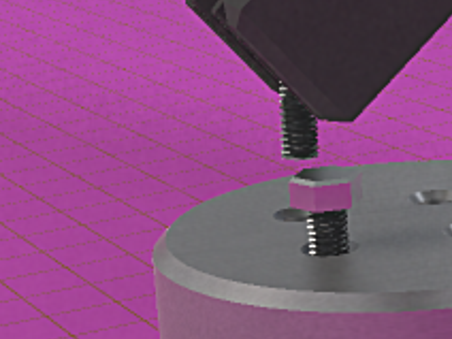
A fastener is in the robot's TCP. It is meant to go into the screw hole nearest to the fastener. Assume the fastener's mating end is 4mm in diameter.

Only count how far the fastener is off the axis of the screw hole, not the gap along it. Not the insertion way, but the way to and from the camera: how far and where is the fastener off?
4 mm too close to the camera

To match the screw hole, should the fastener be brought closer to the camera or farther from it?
Farther
